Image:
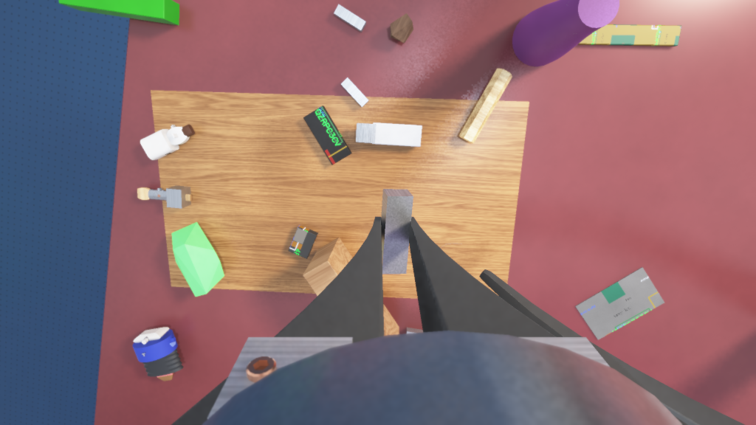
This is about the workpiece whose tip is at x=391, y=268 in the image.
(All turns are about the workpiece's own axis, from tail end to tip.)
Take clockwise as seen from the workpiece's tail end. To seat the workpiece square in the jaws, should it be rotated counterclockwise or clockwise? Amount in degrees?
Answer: 9° clockwise

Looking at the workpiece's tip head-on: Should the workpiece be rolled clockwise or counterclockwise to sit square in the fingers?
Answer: Counterclockwise
